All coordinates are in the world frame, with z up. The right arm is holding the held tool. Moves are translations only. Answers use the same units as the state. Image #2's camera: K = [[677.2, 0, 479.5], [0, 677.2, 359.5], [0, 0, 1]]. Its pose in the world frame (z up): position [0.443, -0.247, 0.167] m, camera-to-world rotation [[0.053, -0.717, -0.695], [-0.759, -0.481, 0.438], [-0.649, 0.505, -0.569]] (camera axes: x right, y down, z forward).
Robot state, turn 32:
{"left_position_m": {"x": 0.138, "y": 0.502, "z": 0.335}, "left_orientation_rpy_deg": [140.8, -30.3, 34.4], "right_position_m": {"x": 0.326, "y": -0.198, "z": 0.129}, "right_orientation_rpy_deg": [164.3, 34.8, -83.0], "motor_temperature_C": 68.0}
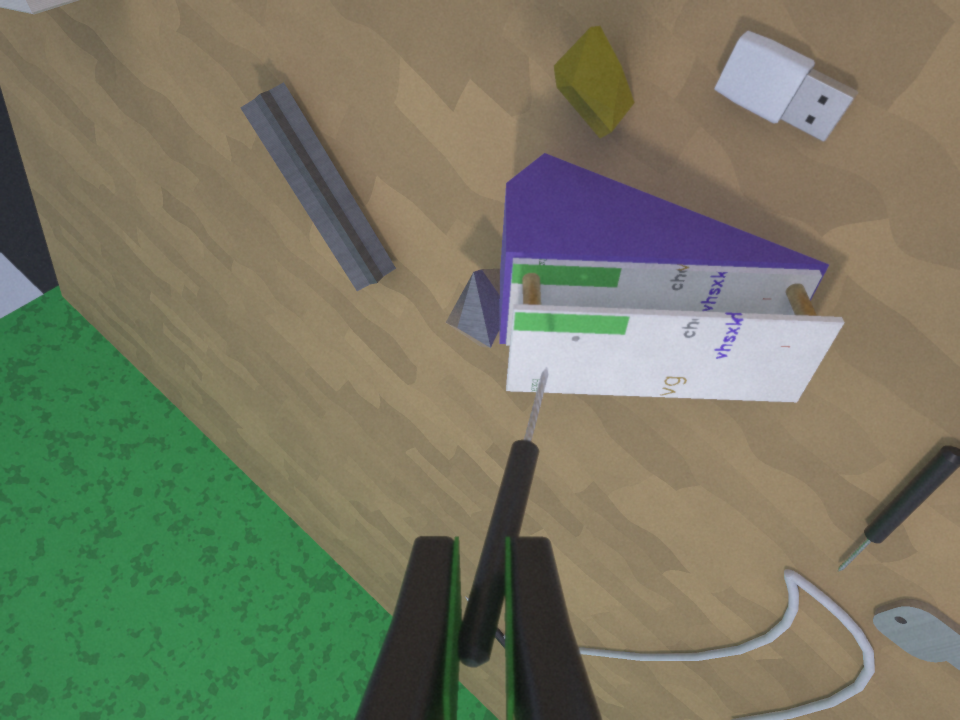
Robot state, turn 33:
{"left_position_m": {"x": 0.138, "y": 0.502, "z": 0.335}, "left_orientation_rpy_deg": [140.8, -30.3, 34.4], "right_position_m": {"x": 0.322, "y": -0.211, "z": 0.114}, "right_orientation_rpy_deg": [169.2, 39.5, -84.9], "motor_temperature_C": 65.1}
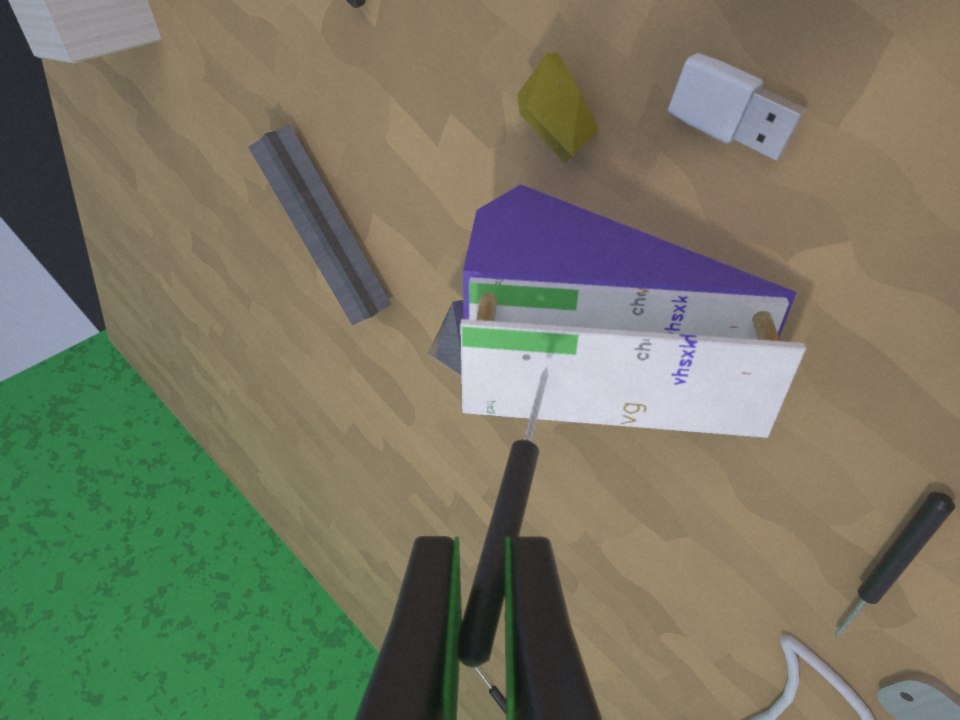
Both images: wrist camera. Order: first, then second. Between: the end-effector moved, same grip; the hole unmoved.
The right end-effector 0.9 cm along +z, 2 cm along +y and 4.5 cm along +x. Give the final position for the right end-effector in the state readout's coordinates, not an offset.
{"x": 0.367, "y": -0.191, "z": 0.123}
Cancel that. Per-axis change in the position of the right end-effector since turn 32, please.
{"x": -0.004, "y": -0.013, "z": -0.015}
